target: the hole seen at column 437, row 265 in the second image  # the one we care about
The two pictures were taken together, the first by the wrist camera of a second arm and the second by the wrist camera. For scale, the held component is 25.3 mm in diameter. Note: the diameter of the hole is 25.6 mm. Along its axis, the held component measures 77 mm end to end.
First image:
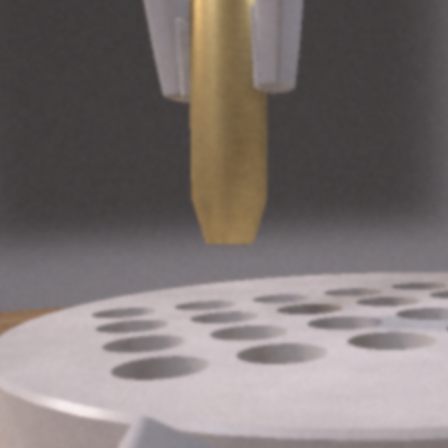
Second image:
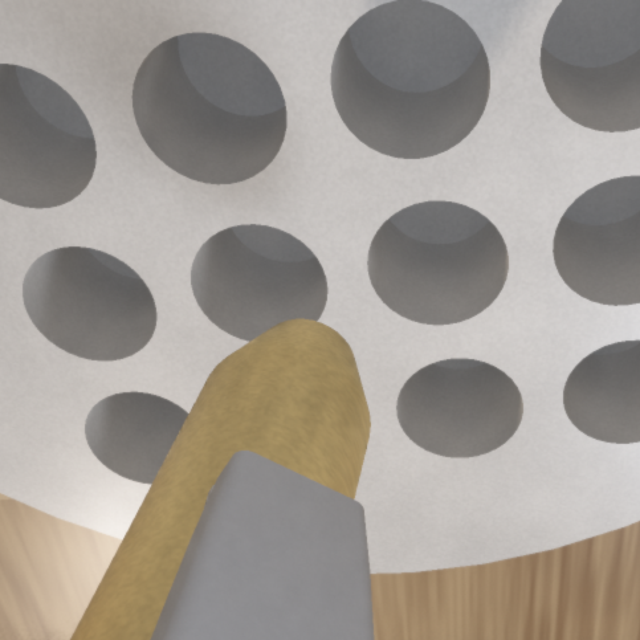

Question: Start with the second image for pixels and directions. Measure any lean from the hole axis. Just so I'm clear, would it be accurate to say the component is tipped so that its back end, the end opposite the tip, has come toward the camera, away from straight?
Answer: Yes
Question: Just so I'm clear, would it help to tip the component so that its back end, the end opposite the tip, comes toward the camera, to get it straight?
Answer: No
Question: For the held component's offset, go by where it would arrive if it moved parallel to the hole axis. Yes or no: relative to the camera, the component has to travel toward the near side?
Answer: Yes
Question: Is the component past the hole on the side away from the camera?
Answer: Yes
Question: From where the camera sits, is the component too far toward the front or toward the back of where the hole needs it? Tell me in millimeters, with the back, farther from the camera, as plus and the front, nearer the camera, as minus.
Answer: +5.3 mm
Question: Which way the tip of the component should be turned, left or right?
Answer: It should be turned to the left.
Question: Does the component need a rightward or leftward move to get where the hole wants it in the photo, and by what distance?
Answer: Rightward, 20.1 mm
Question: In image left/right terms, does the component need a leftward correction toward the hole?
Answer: No
